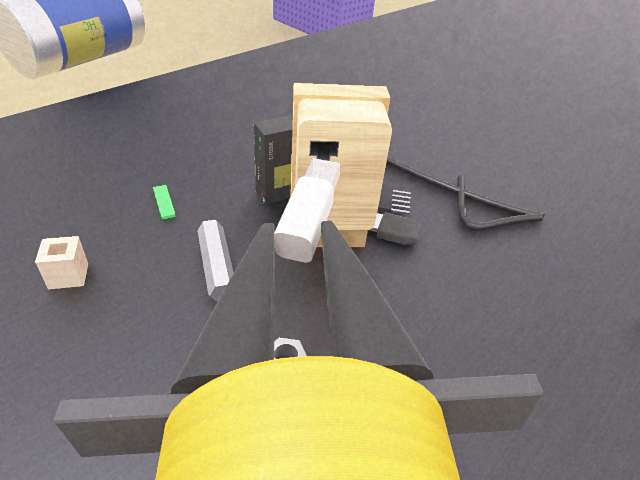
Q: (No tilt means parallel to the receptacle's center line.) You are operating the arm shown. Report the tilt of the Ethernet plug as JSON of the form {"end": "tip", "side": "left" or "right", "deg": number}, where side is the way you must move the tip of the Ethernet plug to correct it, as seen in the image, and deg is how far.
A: {"end": "tip", "side": "left", "deg": 20}
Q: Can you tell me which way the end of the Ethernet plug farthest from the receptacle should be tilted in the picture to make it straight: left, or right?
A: Right
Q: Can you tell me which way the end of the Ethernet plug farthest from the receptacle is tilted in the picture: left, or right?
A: Left
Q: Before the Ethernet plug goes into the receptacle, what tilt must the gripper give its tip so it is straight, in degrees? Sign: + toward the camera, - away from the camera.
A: -6°
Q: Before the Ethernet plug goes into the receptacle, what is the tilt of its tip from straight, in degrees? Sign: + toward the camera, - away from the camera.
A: +6°
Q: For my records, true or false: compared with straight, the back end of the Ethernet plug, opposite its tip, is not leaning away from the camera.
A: False
